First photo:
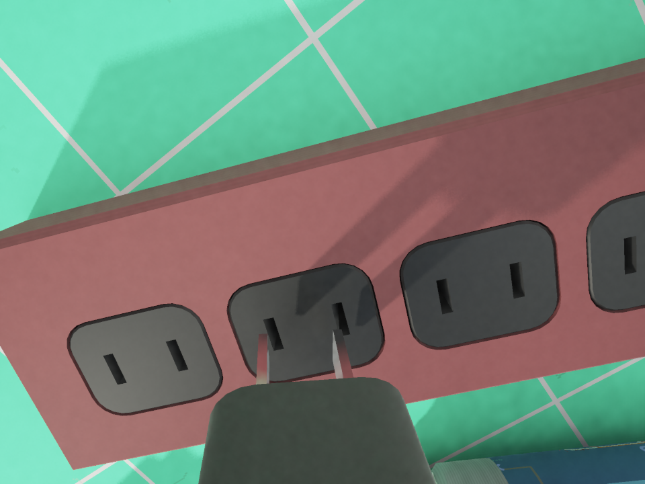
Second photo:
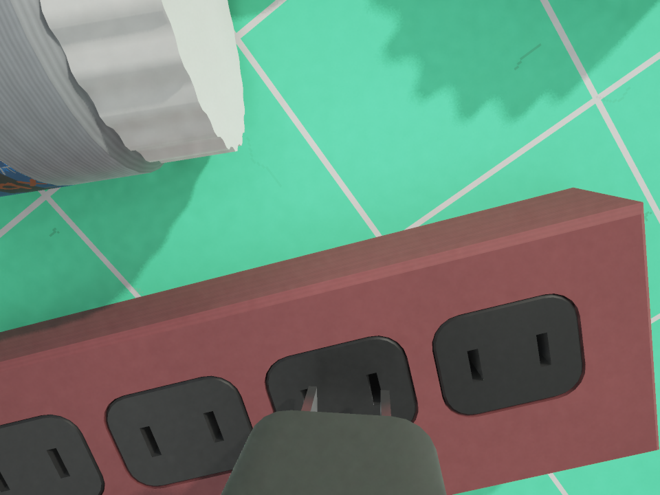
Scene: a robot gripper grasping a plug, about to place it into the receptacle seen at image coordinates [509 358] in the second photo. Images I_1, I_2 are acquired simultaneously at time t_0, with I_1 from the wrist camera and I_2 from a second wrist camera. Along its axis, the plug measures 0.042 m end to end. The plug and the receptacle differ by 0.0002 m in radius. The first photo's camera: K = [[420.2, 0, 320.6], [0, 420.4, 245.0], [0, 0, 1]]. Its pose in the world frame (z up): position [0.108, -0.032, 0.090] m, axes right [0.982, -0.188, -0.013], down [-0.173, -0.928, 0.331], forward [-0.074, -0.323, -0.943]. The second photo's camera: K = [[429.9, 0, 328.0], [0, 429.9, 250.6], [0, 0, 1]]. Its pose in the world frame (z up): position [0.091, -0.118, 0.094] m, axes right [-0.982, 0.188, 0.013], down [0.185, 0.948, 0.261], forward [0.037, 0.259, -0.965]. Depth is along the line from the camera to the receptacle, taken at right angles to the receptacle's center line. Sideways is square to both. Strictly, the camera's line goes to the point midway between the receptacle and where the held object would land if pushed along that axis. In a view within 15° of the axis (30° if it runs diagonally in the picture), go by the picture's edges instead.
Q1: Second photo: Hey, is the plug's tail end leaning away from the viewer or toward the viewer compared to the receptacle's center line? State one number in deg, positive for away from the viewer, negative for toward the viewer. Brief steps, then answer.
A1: Tip at (348,403)
20 mm back along its center line: (339,482)
If it were straight, that would be at (357,494)
The difference has a component of 16.1 px toward the viewer
At about 6.36 px/mm, that's 16.1 / 6.36 = 2.5 mm
Its tail end leans asin(2.5 / 20) = 7° that way, so its tip points away from the viewer
=> -7

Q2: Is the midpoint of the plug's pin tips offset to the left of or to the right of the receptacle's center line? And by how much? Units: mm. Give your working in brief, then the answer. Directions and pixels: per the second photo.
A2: Tip at (348,403), receptacle at (509,358)
Gap along the axis ≈ 4.0 mm
Pushed straight in, it lands at (347,390)
Its miss has a component of 161.9 px to the left
Scale that way ≈ 5.42 px/mm
Offset = 161.9 / 5.42 = 29.9 mm
=> Left, 29.9 mm

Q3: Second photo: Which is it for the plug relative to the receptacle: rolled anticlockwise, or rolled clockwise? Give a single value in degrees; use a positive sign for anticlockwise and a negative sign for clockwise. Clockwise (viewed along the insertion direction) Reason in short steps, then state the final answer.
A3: Across its tip, its midline runs from (309,401) to (388,405)
Matched to the receptacle, that would run from (310,410) to (387,396)
So it's rolled about 14° clockwise
=> -14

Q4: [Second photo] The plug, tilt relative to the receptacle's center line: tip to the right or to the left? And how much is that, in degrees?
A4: Right, 4°
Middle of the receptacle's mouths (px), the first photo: (145,362)
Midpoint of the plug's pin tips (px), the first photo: (300,345)
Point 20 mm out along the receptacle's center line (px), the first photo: (89,444)
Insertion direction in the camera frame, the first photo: [0.01, -0.33, 0.94]
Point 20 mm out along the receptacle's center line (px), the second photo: (569,430)
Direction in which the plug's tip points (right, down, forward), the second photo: [0.10, -0.17, 0.98]
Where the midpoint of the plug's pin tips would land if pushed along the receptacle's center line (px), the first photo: (301,333)
